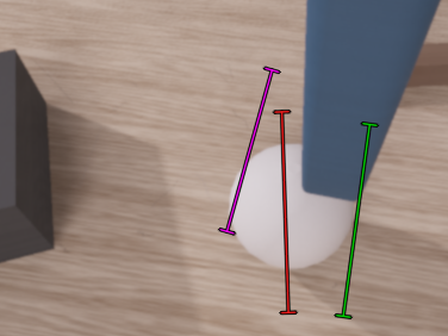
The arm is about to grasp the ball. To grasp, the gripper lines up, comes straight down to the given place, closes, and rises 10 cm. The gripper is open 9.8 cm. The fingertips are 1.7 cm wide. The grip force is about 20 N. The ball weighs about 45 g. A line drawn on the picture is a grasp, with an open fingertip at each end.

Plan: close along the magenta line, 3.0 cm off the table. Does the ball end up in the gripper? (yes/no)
no
